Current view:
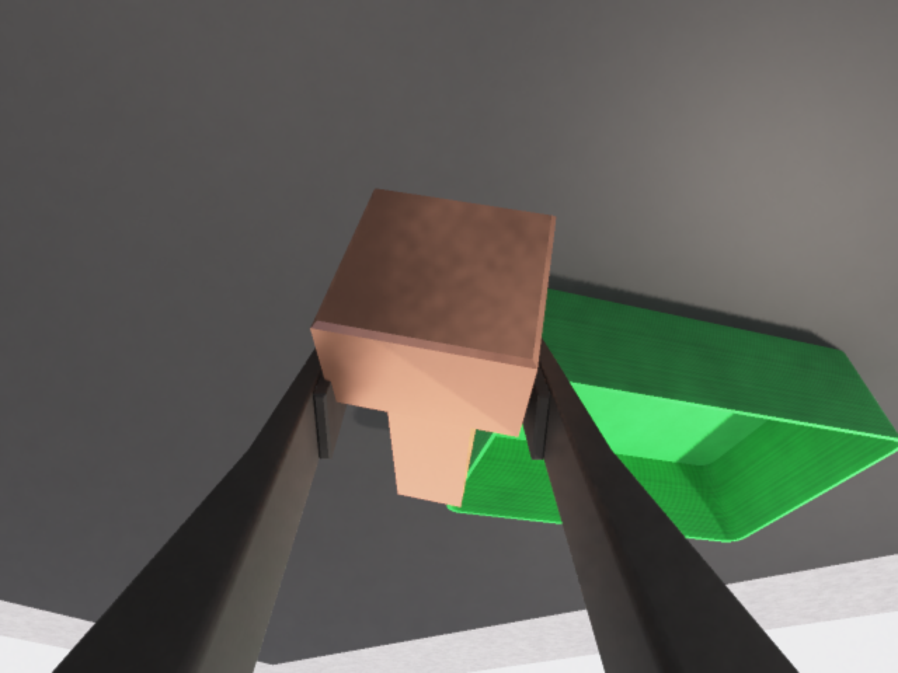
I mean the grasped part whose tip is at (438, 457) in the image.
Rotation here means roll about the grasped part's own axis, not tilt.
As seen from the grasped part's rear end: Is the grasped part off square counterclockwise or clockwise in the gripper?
Clockwise
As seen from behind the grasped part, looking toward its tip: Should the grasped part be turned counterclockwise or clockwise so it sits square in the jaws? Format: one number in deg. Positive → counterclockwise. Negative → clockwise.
12
